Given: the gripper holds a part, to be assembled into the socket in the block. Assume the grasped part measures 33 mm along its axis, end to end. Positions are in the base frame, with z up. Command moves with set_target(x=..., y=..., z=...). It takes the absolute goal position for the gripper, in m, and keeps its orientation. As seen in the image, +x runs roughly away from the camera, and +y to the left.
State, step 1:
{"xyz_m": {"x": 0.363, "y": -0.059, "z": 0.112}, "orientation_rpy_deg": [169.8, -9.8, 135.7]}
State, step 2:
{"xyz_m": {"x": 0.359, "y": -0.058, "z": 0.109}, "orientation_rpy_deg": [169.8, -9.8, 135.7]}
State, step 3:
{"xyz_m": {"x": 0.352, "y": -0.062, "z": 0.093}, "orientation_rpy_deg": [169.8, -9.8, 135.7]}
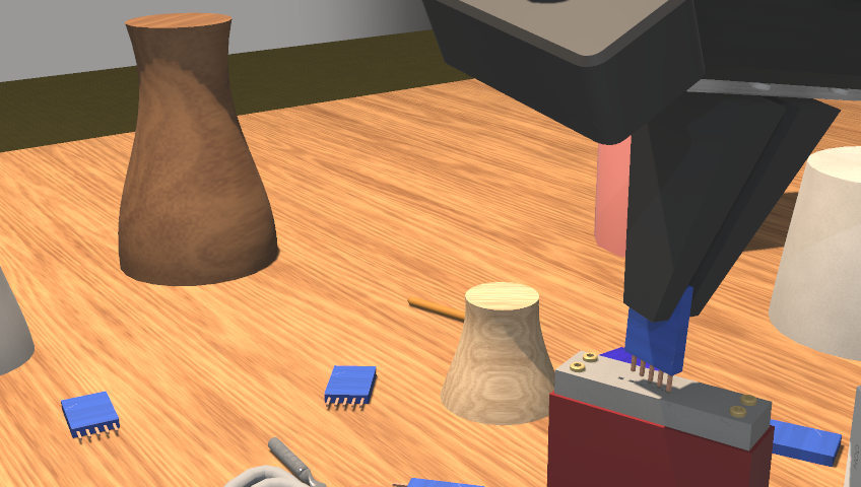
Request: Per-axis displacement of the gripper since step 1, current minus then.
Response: {"x": -0.011, "y": -0.003, "z": -0.019}
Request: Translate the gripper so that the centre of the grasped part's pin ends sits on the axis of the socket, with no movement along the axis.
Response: set_target(x=0.355, y=-0.060, z=0.093)
